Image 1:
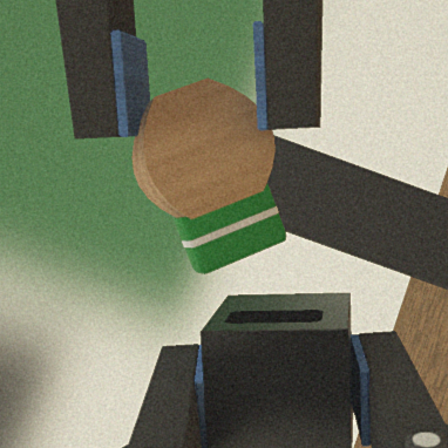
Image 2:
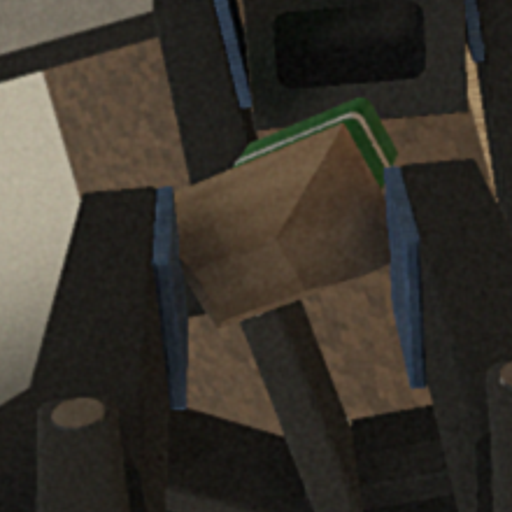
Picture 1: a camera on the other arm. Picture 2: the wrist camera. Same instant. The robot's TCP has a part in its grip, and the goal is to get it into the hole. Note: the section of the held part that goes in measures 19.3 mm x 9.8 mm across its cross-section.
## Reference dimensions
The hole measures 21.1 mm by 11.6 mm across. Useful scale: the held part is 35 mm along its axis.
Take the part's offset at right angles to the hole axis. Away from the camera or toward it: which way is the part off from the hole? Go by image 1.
toward
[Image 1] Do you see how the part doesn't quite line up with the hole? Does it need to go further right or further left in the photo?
It needs to go further right.
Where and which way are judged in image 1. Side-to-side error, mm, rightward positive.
-6.5 mm
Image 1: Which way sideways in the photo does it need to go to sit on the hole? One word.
right
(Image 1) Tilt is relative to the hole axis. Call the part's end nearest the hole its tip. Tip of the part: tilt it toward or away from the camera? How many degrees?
Away, 2°
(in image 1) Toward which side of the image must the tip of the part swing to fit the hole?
Left
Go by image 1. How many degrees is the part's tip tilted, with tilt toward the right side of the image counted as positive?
18°
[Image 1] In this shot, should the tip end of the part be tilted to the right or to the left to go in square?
It should be tilted to the left.
